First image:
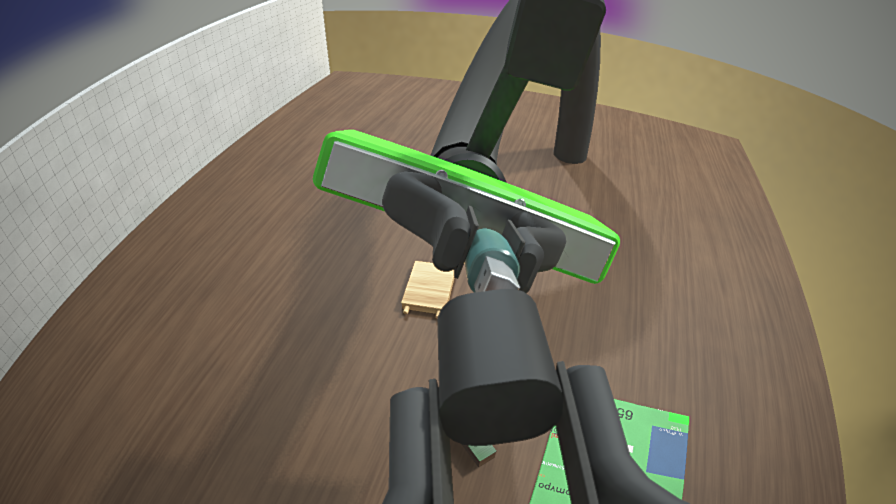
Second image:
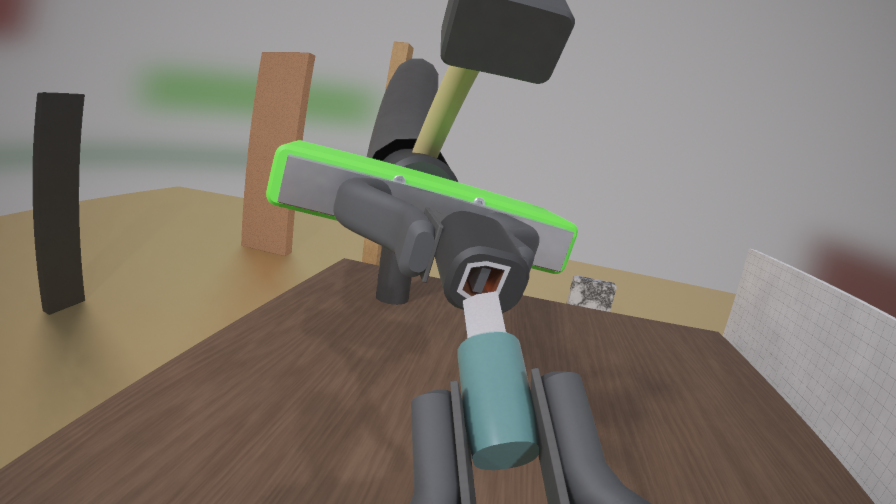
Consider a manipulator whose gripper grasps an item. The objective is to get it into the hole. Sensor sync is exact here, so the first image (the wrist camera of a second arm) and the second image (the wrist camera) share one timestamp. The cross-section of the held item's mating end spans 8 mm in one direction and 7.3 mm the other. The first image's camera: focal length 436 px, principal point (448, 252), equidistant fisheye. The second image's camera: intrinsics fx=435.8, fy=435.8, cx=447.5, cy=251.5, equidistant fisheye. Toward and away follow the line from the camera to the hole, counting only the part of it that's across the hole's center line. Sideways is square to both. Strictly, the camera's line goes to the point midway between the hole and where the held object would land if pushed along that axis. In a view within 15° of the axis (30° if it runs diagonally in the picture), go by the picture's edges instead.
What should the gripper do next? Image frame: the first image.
Tilt the item's back end 2 degrees right and 15 degrees towards the camera, pivoting on its tip. Twist it 28 degrees clockwise, as seen from its back end. Move the item 1.9 mm left and 1.2 mm towards the camera. Then guide it straight in.
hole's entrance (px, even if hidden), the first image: (495, 318)
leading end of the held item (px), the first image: (500, 293)
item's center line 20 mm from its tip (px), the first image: (490, 264)
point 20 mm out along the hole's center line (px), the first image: (485, 263)
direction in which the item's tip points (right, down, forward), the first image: [0.02, 0.30, -0.96]
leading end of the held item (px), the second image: (481, 306)
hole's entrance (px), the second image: (482, 282)
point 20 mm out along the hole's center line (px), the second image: (504, 333)
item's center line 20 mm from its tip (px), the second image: (494, 386)
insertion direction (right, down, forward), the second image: [-0.14, -0.44, 0.89]
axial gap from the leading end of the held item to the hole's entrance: 9.1 mm
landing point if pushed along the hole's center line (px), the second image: (473, 284)
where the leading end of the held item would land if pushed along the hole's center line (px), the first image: (505, 321)

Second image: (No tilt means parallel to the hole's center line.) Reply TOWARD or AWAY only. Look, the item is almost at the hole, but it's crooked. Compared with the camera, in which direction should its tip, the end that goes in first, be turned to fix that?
AWAY
